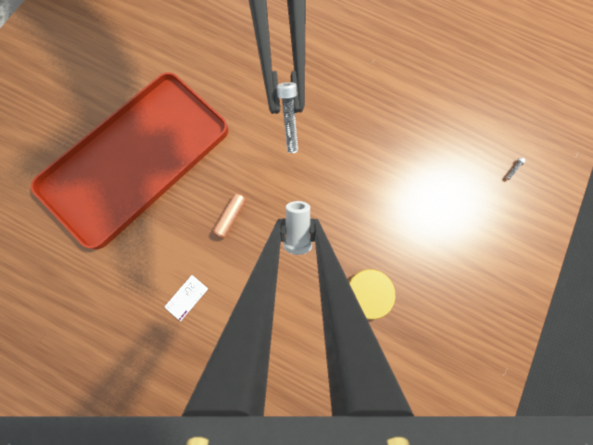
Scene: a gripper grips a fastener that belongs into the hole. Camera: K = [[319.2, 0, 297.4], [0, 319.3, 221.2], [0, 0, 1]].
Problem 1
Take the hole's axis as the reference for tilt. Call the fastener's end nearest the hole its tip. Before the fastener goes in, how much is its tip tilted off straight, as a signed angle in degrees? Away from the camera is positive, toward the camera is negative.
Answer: +7°
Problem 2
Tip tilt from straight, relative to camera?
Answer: 7° away from the camera.
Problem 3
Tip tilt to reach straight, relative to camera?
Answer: 7° toward the camera.
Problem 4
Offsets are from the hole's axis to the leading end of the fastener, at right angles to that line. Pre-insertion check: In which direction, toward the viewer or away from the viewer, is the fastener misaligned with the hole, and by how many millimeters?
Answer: Away from the viewer, 20.6 mm
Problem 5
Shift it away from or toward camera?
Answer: Toward
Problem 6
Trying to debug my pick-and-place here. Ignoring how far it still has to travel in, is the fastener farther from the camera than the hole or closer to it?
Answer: Farther
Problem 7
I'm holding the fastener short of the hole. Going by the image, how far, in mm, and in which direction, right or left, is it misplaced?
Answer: 2.6 mm, left
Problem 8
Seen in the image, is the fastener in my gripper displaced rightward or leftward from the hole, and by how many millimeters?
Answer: Leftward, 2.6 mm
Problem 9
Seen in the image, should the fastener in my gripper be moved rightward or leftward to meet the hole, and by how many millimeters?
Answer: Rightward, 2.6 mm
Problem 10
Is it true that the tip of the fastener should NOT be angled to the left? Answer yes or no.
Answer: no
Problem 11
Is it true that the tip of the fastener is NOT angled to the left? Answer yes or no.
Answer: yes
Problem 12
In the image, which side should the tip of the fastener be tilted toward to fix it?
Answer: Left
